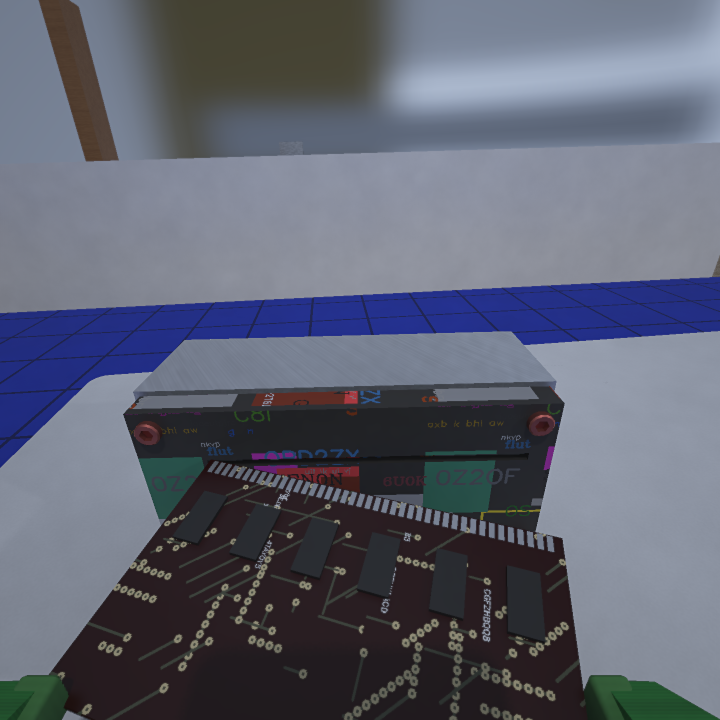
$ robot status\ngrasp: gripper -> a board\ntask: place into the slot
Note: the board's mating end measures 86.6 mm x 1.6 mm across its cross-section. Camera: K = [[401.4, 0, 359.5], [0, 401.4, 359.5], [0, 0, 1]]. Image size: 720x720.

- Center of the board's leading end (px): (368, 496)
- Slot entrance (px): (367, 460)
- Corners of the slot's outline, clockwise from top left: (212, 460), (523, 453), (522, 459), (213, 466)
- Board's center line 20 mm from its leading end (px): (343, 576)
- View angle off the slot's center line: 40.0 deg
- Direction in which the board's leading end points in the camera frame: [0.27, -0.55, 0.79]
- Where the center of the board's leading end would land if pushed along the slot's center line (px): (367, 459)
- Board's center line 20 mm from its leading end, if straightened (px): (370, 571)
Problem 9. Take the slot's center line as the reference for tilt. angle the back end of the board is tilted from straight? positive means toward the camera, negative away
-8.7°
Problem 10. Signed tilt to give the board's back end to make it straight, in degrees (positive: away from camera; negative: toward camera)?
-8.7°
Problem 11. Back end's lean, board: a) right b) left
b
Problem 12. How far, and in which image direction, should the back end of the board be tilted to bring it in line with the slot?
16.1° to the right
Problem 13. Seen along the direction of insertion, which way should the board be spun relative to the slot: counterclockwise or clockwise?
It should be spun counterclockwise.
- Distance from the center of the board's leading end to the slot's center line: 0 mm
